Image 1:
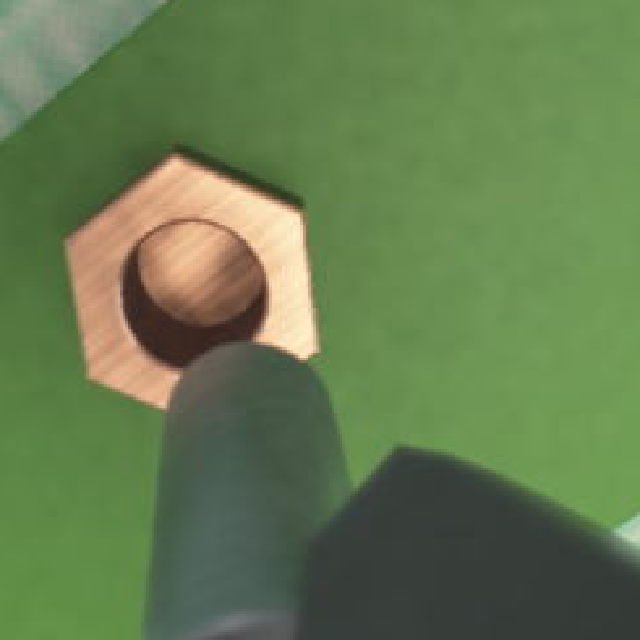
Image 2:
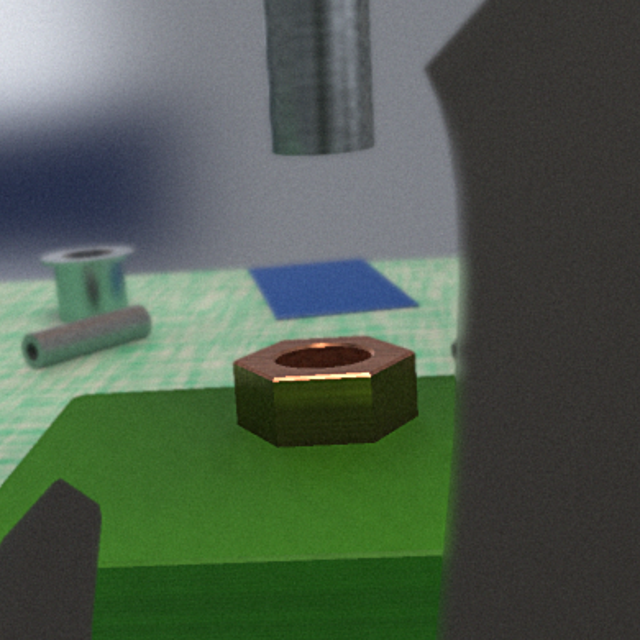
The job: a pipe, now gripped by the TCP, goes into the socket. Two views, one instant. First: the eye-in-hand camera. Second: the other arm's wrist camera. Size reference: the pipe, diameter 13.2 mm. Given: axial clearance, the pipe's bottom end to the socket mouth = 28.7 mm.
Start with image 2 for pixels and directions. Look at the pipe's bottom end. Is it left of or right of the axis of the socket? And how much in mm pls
2 mm right

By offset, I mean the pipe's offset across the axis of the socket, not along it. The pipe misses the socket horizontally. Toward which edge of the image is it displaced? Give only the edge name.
right

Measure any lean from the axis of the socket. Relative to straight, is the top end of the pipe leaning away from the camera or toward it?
It leans 3 degrees toward the camera.

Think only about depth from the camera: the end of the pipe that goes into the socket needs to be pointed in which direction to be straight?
Toward the camera

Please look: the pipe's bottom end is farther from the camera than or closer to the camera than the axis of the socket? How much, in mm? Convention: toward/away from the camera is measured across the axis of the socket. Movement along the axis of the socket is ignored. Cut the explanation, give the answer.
7 mm closer

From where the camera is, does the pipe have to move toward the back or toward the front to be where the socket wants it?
back
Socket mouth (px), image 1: [192, 298]
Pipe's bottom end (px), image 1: [249, 427]
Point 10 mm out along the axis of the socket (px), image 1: [187, 320]
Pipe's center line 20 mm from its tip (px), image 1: [255, 515]
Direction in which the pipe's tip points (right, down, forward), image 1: [-0.02, -0.46, 0.89]
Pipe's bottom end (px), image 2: [323, 148]
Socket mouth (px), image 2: [323, 355]
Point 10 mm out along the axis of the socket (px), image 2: [318, 284]
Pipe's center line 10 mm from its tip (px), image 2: [319, 68]
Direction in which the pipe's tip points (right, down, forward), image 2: [0.07, 0.96, 0.29]
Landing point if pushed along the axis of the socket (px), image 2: [336, 366]
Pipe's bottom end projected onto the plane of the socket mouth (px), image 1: [254, 346]
